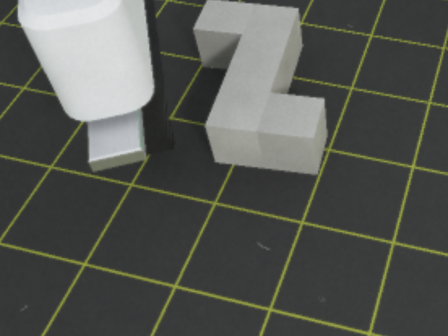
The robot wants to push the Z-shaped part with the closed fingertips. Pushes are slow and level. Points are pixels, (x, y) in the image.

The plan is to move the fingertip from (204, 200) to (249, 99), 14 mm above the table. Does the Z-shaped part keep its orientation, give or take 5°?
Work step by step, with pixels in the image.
In the image, it goes mostly up.
The center of mass is at (259, 81).
The push's line passes through the center of mass.
Pushing up, through the center of mass, slides it with almost no turn.
Answer: Yes.
